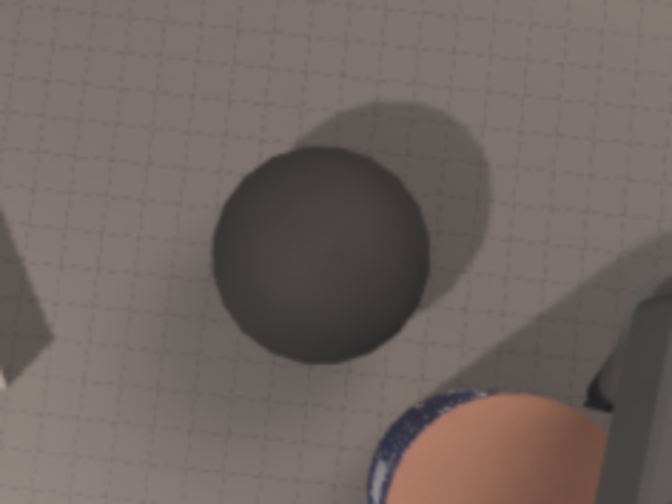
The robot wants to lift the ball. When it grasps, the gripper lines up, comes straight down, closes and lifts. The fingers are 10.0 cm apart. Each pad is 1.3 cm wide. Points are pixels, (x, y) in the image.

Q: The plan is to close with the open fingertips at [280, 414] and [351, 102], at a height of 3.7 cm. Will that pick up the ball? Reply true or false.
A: true
